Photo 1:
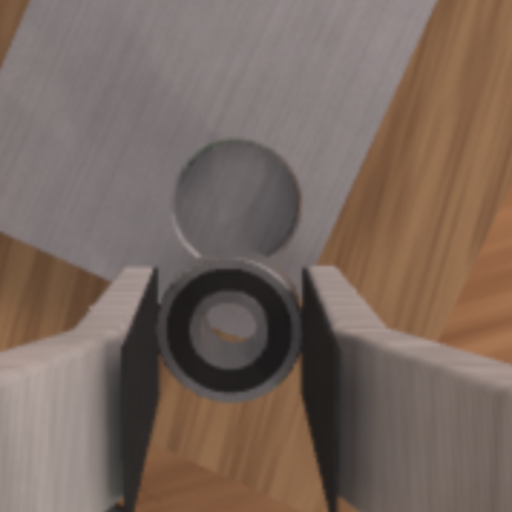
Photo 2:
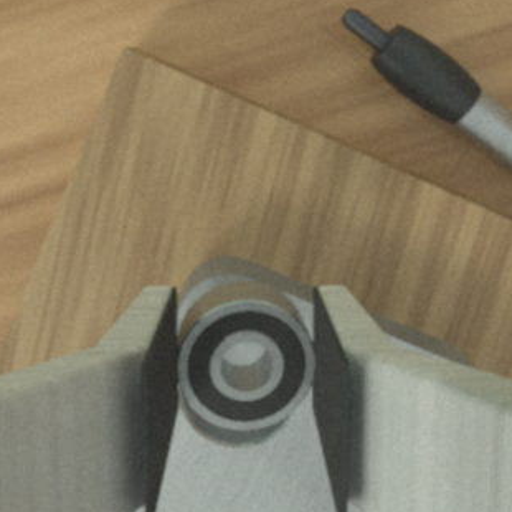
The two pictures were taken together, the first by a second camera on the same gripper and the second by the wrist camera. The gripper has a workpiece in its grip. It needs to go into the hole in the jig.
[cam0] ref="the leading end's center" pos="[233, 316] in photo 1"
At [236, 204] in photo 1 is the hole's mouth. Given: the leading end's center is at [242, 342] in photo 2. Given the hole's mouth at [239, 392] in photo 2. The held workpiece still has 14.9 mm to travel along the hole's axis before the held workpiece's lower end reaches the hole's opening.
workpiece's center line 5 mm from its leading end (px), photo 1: [231, 323]
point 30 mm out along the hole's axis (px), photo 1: [228, 220]
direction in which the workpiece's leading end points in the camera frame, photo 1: [0.08, -0.04, 1.00]
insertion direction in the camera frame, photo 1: [0.04, -0.03, 1.00]
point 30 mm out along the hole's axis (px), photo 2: [247, 486]
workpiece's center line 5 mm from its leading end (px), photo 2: [244, 355]
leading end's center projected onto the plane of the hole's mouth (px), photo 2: [239, 310]
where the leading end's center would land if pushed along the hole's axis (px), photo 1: [236, 298]
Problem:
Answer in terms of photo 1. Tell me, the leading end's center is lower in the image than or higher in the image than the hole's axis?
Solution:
lower
